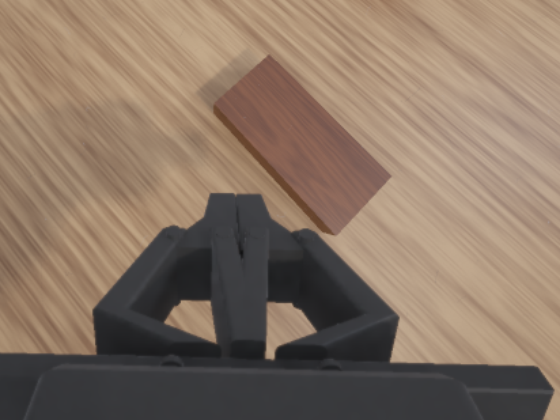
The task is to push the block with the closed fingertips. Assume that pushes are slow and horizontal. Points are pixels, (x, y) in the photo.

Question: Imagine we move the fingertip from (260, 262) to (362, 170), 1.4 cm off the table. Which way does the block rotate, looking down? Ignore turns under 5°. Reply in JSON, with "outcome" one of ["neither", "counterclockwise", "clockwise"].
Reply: {"outcome": "counterclockwise"}
